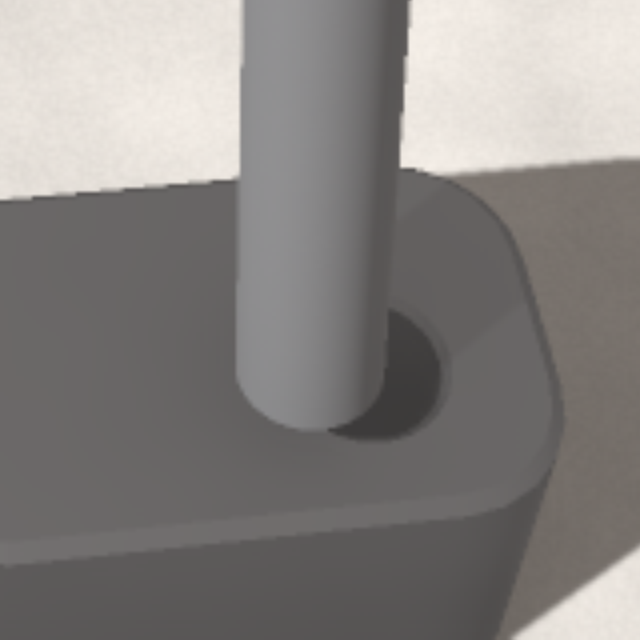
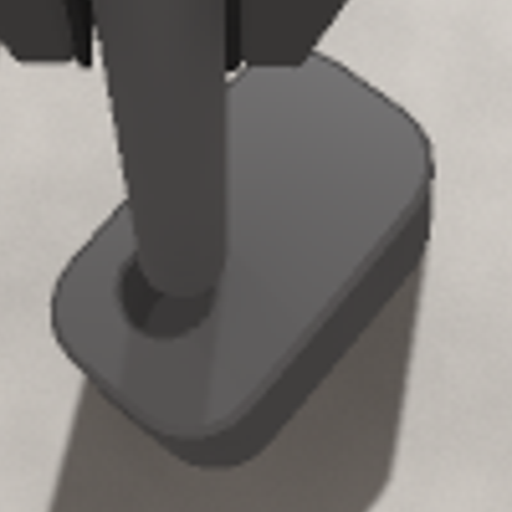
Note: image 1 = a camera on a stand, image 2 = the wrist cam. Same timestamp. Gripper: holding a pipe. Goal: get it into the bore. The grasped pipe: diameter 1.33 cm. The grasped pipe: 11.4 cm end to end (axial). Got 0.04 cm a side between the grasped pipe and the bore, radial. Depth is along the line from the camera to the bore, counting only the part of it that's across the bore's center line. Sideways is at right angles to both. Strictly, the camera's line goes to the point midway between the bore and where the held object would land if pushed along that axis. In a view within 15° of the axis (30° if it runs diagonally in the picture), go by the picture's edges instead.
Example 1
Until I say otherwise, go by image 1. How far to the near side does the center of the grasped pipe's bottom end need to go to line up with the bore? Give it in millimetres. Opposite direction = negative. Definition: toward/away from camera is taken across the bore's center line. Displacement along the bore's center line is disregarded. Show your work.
Image 1: leading end at [310, 366], bore at [364, 363]
Image 2: leading end at [182, 255], bore at [165, 289]
Let g be the gap along the axis, d the offset away from image 1's camera, and s the offset to the right in image 1
s ≈ -4.7 mm
In image 1 it looks -1.5 mm out along the axis: 0.54 g + 0.84 d + 0.01 s = -1.5
In image 2 it looks 3.3 mm out along the axis: 0.3 g - 0.95 d + 0.04 s = 3.3
Solving: g = 2.0 mm, d = -3.0 mm
So: -3.0
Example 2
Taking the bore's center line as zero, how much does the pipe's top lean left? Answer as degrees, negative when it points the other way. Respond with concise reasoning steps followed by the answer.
Leading end at [310, 366]
30 mm back along its center line: [319, 151]
If it were straight, that would be at [351, 172]
The difference has a component of 36.0 px left
At about 12.13 px/mm, that's 36.0 / 12.13 = 3.0 mm
Its top leans asin(3.0 / 30) = 6° that way, so its leading end points right
So: 6
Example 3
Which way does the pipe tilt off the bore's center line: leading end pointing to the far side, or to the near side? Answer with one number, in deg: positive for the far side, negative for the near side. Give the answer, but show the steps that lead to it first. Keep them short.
Leading end at [310, 366]
30 mm back along its center line: [319, 151]
If it were straight, that would be at [351, 172]
The difference has a component of 12.8 px to the far side
At about 9.86 px/mm, that's 12.8 / 9.86 = 1.3 mm
Its top leans asin(1.3 / 30) = 2° that way, so its leading end points to the near side
So: -2
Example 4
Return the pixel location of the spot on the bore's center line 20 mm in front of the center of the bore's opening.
[394, 238]
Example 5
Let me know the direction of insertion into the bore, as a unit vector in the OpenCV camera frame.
[-0.05, 0.72, 0.69]
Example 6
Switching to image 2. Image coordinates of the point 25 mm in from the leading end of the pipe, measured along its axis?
[177, 202]
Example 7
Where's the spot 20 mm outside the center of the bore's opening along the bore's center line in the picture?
[144, 252]
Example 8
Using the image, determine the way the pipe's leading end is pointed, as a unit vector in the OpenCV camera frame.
[-0.01, 0.49, 0.87]
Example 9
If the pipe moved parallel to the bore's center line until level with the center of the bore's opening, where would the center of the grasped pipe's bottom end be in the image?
[184, 258]
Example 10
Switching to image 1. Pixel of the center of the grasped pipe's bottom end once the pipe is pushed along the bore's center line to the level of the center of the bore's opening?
[307, 378]
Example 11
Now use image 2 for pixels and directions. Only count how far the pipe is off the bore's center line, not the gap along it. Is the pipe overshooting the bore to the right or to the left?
right
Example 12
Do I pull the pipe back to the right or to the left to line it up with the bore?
left
